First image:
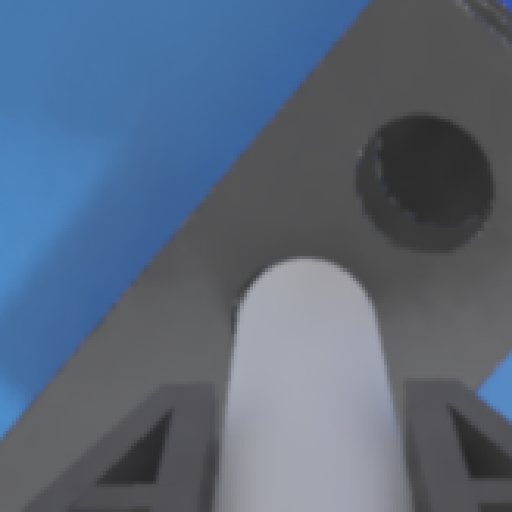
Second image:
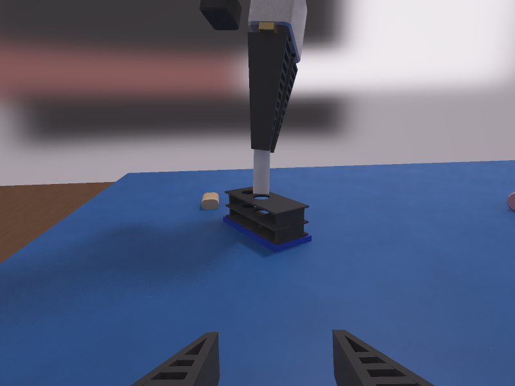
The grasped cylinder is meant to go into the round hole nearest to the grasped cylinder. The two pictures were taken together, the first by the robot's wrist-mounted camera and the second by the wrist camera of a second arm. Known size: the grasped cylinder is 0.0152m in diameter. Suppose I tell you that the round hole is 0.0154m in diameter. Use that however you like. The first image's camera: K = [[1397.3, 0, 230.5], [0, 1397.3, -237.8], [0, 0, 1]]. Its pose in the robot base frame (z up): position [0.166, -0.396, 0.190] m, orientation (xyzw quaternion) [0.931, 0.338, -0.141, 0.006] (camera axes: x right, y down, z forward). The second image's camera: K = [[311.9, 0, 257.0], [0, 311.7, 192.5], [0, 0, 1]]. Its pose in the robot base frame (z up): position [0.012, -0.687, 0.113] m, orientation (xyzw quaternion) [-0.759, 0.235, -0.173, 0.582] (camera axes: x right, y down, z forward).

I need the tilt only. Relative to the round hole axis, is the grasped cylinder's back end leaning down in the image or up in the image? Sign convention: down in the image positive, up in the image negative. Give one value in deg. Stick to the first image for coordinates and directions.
-1
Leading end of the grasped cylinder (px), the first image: x=306, y=330
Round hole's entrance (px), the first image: x=296, y=331
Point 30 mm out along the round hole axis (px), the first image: x=224, y=432
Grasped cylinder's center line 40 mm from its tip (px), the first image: x=312, y=474
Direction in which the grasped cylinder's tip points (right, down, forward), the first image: [0.04, 0.11, 0.99]
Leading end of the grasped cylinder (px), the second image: x=260, y=193
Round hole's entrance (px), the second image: x=261, y=197
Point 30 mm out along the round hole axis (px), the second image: x=261, y=165
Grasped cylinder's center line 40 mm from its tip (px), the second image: x=262, y=150
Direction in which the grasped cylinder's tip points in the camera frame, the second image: [-0.02, 1.00, 0.04]
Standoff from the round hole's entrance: 2.9 mm
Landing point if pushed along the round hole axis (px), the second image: x=261, y=196
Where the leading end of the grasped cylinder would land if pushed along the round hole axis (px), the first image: x=312, y=322
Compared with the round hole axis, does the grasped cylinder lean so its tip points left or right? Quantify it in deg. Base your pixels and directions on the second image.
Left, 2°
